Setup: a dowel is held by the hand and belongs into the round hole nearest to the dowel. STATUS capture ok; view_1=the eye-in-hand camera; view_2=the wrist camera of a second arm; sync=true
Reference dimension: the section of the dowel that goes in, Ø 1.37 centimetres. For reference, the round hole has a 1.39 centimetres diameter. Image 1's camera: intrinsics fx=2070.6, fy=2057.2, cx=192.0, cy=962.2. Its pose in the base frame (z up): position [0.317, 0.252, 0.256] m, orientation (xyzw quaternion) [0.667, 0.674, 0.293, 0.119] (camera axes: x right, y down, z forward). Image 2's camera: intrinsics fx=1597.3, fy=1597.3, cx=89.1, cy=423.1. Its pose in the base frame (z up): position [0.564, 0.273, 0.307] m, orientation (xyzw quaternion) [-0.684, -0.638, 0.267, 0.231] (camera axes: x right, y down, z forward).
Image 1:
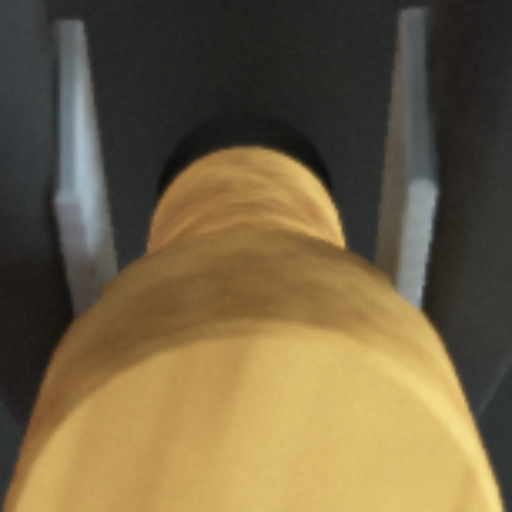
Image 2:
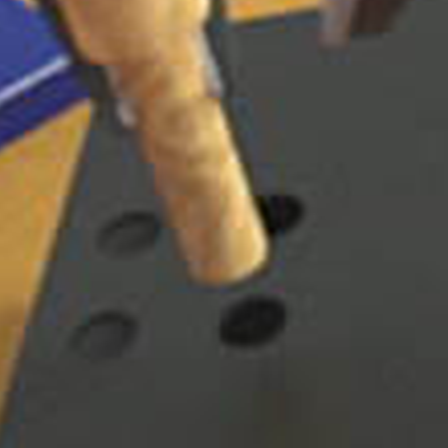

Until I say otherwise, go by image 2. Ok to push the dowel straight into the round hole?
Yes. It's lined up and straight, so push it straight in.
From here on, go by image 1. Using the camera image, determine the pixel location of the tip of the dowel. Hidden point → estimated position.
(245, 244)
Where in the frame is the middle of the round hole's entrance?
(244, 207)
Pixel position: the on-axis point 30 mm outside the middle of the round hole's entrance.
(246, 290)
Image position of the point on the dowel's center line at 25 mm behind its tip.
(246, 324)
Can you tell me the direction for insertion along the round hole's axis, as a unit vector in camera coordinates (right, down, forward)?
[0.02, -0.50, 0.87]
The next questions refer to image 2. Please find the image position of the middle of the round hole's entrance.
(251, 321)
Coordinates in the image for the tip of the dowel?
(230, 263)
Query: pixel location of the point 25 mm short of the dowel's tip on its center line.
(191, 155)
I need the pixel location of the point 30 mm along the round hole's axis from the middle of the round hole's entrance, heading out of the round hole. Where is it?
(207, 199)
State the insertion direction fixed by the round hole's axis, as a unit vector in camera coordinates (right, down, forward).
[0.32, 0.66, 0.68]
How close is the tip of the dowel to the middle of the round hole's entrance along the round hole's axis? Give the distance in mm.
14.8 mm
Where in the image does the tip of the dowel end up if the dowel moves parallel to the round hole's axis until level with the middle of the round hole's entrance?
(251, 321)
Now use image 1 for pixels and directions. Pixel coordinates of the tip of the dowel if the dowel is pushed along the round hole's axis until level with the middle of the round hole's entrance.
(244, 207)
